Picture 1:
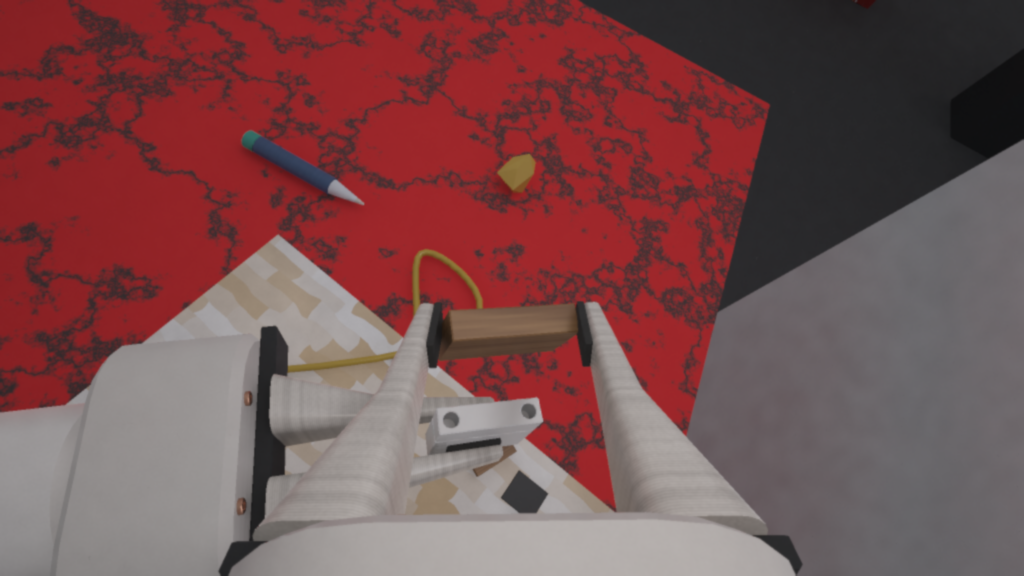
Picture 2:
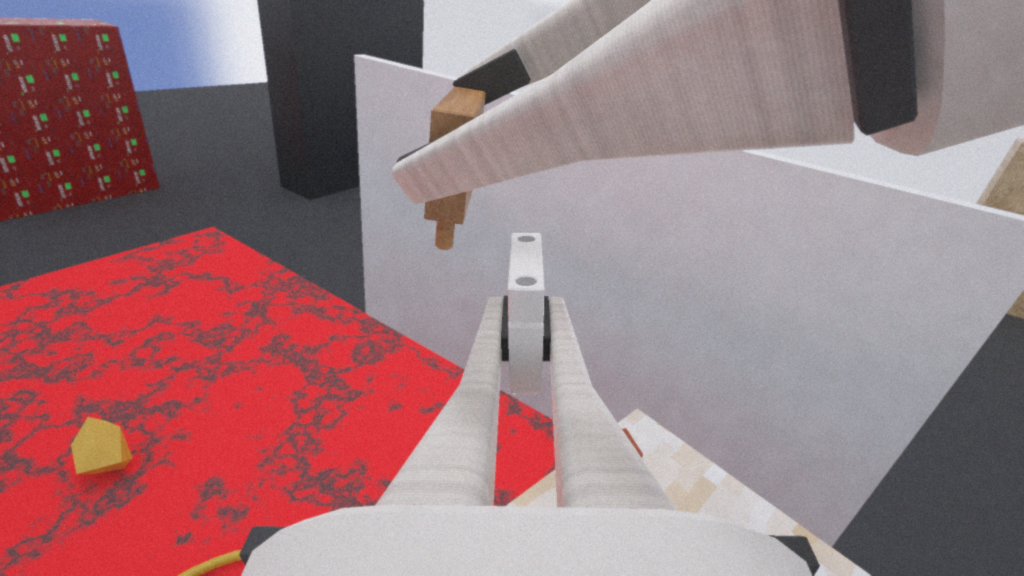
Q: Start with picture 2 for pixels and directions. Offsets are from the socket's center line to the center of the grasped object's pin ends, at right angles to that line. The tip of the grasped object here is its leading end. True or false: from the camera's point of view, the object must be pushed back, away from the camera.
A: False
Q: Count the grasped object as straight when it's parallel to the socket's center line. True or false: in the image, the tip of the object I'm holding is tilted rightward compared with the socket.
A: False
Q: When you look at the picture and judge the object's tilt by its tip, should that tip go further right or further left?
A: The tip should go further right.
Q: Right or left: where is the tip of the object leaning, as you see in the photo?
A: left
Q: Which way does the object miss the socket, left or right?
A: left
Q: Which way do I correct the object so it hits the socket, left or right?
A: right
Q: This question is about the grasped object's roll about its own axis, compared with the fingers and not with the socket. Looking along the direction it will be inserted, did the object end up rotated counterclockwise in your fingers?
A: Yes
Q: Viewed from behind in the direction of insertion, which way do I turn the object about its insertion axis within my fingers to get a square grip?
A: Clockwise
